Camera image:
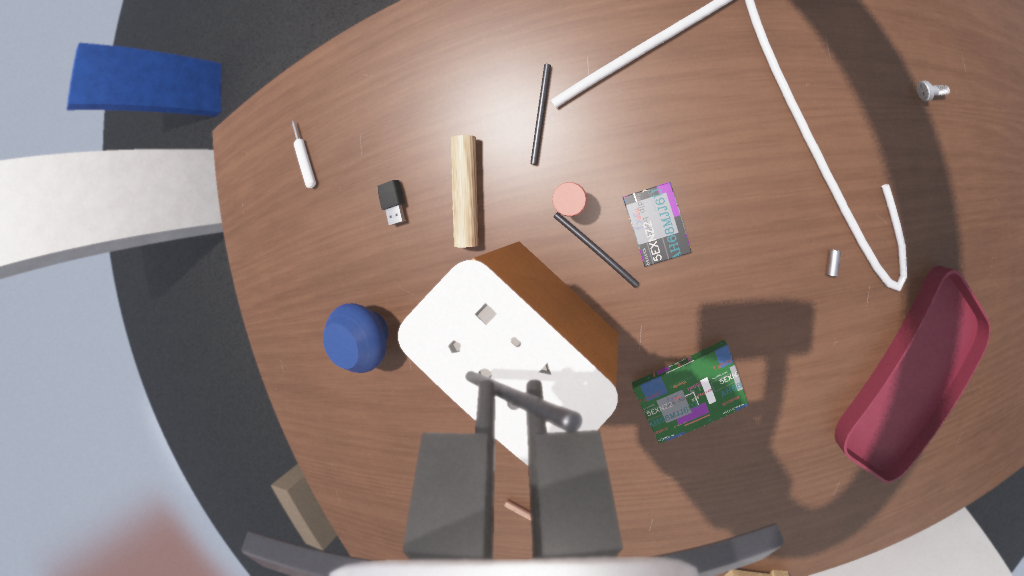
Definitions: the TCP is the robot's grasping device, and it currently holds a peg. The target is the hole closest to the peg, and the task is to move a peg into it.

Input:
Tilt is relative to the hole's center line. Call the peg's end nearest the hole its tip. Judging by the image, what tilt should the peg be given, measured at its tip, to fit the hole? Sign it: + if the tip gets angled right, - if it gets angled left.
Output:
23°
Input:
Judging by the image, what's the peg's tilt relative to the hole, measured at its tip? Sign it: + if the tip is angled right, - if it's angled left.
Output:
-23°
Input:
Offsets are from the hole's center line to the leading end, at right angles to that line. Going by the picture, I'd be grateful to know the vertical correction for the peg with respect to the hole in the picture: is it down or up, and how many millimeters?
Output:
Down, 1 mm
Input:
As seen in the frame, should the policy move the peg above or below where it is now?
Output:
Below
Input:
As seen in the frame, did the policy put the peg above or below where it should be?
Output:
Above
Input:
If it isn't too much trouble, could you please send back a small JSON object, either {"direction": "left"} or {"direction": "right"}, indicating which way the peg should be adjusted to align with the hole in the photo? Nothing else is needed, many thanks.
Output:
{"direction": "right"}
